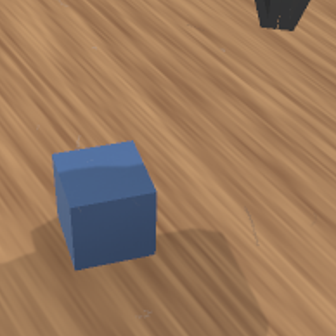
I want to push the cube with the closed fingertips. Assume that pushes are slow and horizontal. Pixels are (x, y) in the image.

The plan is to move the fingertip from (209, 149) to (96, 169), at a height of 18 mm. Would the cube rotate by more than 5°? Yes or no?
Yes
